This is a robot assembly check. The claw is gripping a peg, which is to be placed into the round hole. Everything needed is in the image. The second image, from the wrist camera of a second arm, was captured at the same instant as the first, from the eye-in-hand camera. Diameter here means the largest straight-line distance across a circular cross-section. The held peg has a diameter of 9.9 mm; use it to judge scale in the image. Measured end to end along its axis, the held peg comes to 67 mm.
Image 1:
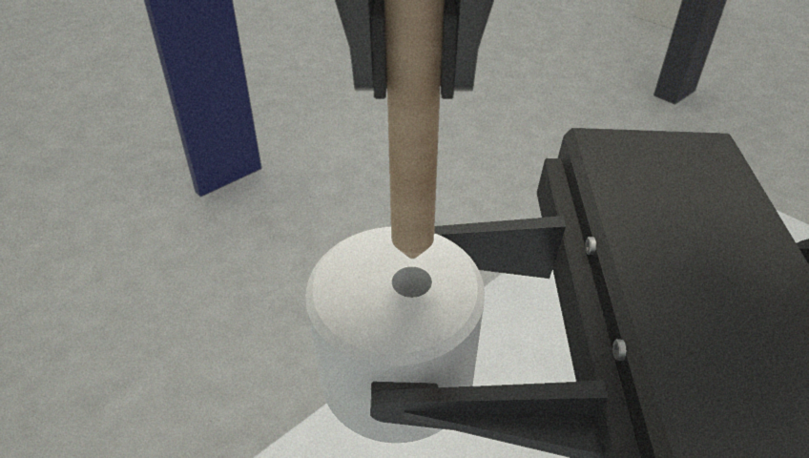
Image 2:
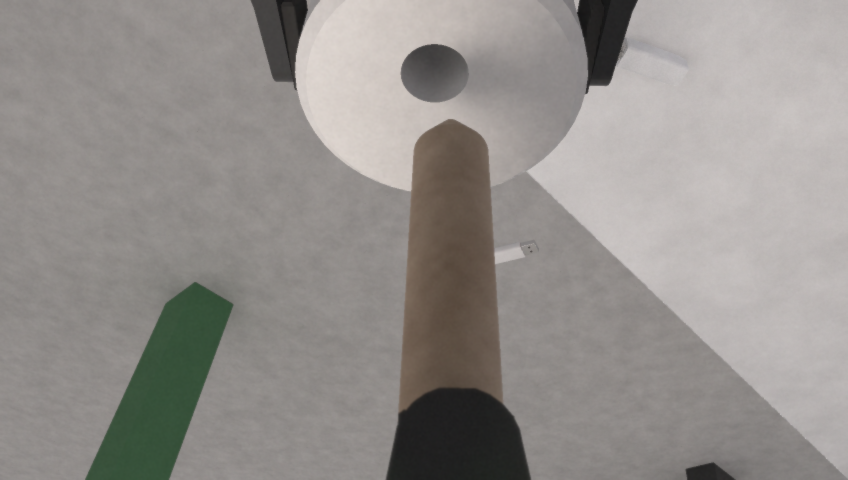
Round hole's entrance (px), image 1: [411, 281]
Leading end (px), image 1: [412, 255]
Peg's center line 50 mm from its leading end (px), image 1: [413, 67]
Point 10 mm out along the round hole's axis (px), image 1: [412, 254]
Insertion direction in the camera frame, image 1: [0.00, 0.71, 0.71]
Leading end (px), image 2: [450, 125]
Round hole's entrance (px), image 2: [434, 74]
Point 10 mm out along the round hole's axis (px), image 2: [433, 115]
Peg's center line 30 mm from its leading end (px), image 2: [450, 301]
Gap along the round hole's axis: 12.5 mm
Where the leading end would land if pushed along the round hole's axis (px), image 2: [450, 73]
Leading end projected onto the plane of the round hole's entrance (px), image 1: [412, 289]
